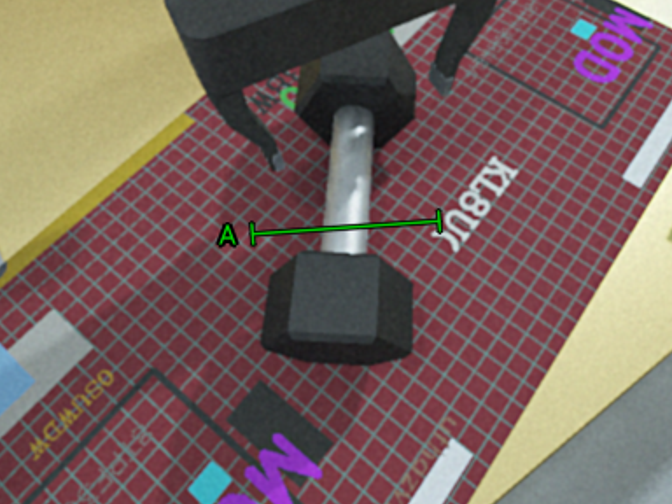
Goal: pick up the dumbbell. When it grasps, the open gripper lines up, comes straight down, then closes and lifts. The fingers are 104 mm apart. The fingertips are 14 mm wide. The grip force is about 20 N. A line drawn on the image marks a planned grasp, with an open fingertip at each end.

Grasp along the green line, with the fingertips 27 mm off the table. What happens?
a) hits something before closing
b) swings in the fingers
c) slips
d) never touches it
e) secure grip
b
